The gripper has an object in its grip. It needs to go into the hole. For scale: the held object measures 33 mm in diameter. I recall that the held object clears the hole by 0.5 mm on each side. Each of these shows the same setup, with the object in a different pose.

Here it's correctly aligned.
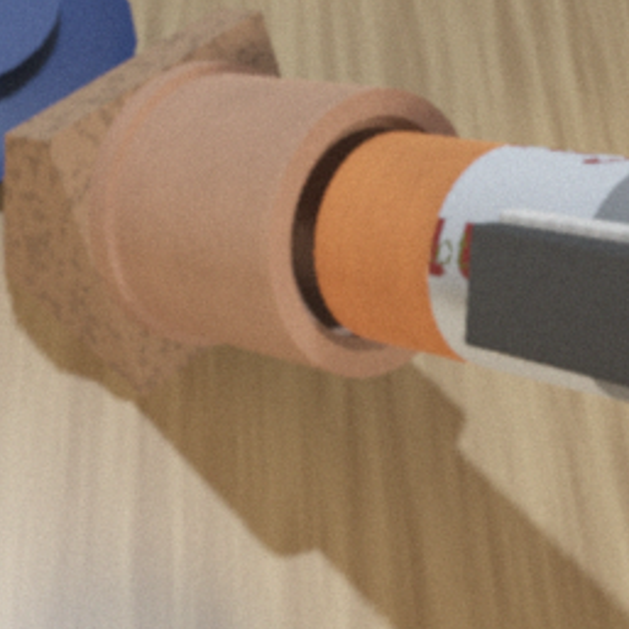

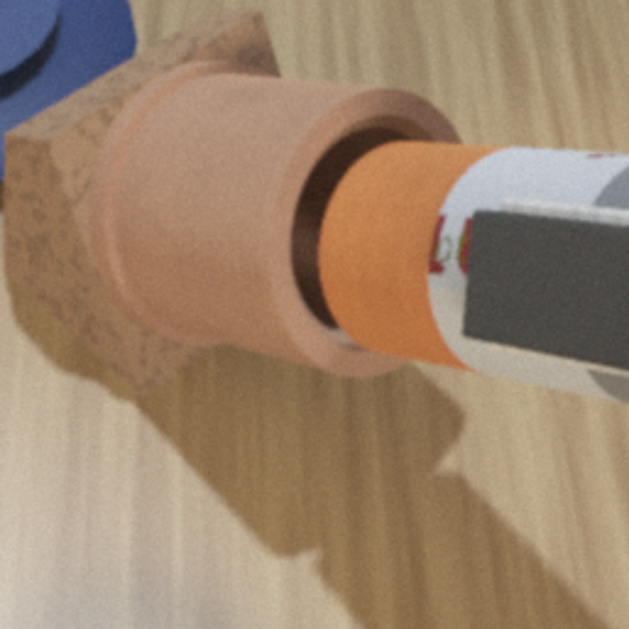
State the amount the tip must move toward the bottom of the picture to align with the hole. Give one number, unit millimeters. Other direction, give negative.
-2

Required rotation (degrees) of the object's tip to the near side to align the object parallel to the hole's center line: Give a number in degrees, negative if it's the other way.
4

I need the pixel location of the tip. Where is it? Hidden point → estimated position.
(400, 248)

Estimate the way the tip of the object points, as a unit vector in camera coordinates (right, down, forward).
[-0.54, -0.09, 0.83]

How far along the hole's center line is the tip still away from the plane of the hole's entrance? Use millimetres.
8 mm

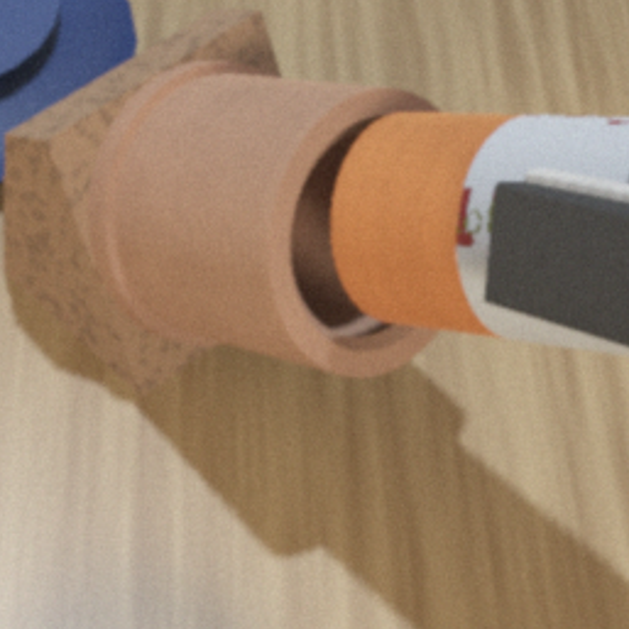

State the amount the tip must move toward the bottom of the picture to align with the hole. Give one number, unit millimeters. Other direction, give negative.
3

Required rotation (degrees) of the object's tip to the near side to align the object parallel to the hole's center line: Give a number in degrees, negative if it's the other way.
-4

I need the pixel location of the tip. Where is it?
(399, 217)

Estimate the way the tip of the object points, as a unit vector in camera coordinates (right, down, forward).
[-0.66, -0.08, 0.75]

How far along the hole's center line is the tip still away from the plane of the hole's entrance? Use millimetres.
4 mm

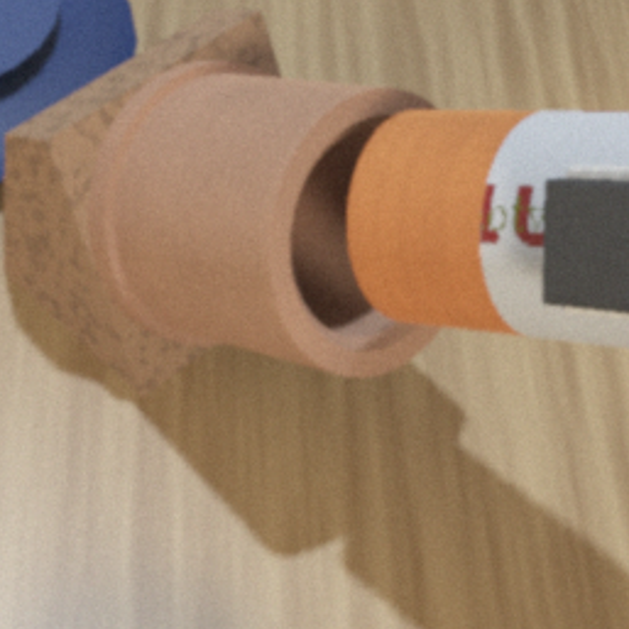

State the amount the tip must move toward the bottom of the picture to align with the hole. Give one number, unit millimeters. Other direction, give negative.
4

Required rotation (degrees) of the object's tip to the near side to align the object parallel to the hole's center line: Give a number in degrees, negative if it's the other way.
-7

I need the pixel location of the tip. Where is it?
(411, 216)

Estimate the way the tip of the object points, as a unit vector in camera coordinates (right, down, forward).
[-0.70, -0.07, 0.71]

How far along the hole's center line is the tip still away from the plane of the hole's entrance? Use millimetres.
7 mm

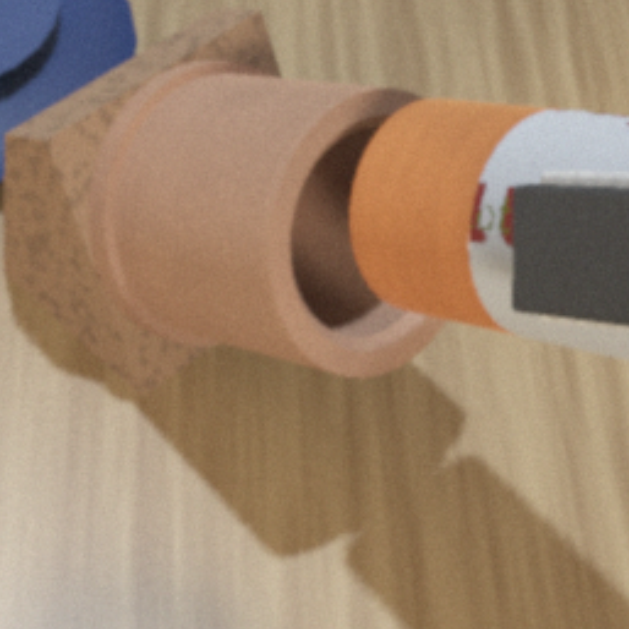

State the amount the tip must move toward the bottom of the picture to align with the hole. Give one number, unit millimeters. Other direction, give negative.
6

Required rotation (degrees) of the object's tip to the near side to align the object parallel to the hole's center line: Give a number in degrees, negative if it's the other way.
0

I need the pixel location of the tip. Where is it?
(425, 205)

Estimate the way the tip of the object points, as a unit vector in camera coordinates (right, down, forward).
[-0.59, -0.14, 0.79]

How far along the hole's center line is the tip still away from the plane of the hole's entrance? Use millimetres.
10 mm

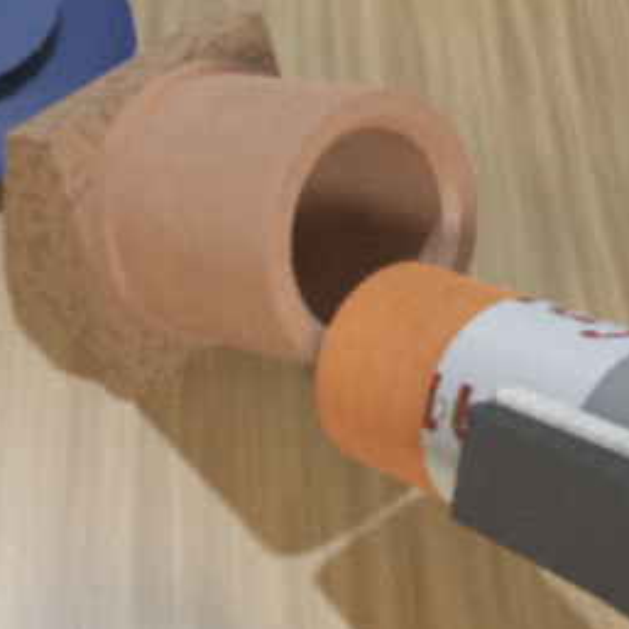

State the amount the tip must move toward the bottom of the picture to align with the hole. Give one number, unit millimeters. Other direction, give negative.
-19

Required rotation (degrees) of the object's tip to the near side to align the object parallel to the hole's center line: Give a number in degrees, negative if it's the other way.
1

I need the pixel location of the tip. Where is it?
(394, 362)

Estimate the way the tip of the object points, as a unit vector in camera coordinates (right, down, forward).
[-0.56, -0.22, 0.80]

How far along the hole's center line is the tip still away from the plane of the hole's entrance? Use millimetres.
4 mm

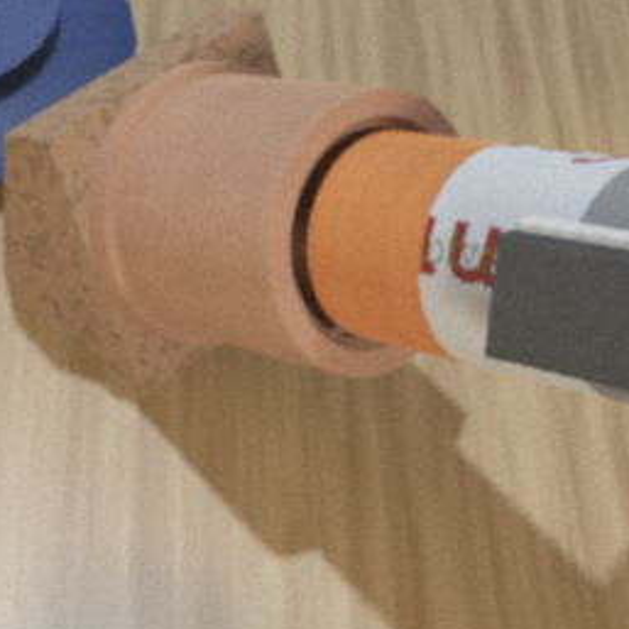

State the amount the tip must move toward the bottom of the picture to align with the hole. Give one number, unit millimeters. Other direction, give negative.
0

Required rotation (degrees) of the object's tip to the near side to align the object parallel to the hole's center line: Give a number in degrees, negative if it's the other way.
0

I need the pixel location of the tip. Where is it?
(383, 234)

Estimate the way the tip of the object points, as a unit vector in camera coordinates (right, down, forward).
[-0.59, -0.14, 0.79]

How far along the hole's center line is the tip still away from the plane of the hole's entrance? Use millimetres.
1 mm

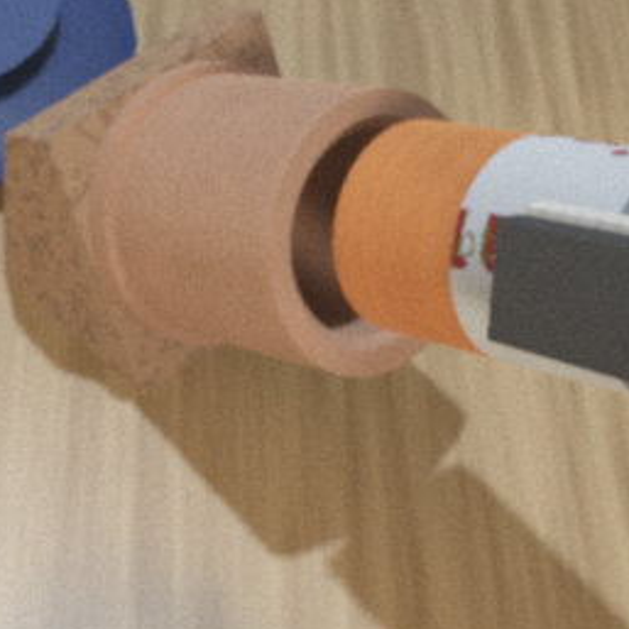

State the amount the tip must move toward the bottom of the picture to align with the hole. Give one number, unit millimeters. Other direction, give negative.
2

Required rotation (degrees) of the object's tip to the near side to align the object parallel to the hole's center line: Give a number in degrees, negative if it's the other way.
0

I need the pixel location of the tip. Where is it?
(410, 225)

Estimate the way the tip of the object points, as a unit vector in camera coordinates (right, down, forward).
[-0.59, -0.15, 0.79]

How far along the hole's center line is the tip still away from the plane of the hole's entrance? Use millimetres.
9 mm
